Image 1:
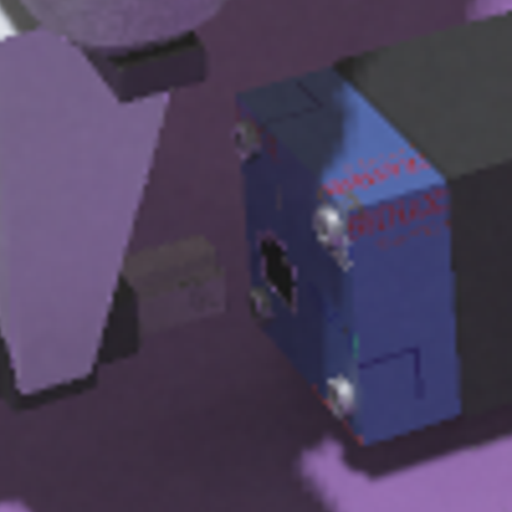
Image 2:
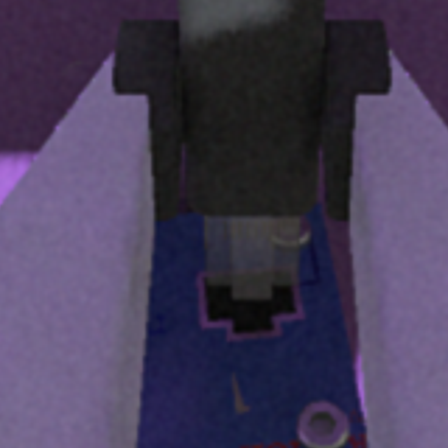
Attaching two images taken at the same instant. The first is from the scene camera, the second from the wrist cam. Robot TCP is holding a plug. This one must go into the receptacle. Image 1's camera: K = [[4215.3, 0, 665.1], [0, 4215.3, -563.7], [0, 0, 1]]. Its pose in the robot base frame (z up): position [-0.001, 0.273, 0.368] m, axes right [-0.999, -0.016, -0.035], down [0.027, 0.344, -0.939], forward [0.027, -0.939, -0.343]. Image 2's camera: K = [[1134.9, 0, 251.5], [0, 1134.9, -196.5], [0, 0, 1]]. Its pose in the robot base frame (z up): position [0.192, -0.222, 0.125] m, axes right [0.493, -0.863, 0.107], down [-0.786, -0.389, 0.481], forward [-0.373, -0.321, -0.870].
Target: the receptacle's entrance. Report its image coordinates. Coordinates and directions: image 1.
[278, 272]
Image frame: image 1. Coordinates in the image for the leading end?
[211, 272]
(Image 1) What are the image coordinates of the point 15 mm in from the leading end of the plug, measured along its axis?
[121, 300]
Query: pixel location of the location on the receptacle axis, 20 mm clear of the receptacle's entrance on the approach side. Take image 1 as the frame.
[158, 309]
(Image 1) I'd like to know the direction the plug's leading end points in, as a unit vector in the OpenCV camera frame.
[0.88, -0.19, 0.44]
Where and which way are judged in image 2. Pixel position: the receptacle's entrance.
[249, 295]
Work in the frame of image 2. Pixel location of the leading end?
[252, 263]
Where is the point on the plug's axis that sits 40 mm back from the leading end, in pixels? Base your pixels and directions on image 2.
[252, 20]
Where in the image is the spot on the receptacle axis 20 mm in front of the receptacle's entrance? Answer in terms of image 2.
[249, 191]
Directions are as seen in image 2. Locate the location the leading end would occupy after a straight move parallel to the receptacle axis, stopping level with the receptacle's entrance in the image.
[252, 318]
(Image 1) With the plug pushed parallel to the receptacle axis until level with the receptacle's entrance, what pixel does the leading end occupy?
[276, 252]
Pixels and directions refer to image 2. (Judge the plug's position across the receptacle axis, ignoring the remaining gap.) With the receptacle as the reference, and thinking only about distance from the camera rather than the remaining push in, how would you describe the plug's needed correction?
Further from the camera
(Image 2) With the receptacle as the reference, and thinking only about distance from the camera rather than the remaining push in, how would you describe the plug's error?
Closer to the camera than the target
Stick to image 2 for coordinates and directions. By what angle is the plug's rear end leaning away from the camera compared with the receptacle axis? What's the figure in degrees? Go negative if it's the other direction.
0
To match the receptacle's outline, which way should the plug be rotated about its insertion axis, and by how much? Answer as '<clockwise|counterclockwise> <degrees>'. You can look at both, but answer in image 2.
counterclockwise 6
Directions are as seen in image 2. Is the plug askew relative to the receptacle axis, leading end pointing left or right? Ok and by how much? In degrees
0°
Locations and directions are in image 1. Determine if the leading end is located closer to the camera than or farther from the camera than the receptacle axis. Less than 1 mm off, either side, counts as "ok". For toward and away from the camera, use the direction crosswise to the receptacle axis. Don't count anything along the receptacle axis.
Closer
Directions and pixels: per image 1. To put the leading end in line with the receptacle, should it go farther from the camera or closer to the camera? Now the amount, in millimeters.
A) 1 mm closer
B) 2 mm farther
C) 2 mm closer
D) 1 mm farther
B
